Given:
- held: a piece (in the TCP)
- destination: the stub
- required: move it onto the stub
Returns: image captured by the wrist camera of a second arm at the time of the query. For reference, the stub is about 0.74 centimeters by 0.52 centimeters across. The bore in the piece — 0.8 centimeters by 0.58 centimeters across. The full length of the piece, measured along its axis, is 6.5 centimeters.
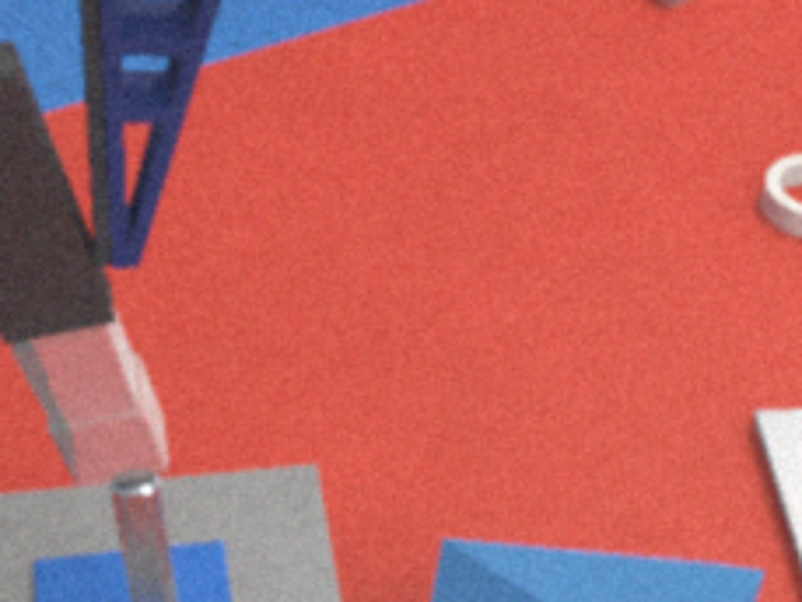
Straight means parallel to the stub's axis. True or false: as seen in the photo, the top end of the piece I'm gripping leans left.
True
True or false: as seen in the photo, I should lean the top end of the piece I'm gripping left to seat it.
False
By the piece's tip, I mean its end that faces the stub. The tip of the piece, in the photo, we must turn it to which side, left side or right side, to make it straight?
left
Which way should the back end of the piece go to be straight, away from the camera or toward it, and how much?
Away from the camera, 7 degrees.
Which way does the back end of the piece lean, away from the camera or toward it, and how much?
Toward the camera, 7 degrees.
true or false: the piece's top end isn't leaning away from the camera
true
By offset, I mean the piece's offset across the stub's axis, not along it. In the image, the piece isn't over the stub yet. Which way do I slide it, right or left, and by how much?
Right, 1.1 mm
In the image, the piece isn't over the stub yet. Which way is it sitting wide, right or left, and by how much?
Left, 1.1 mm
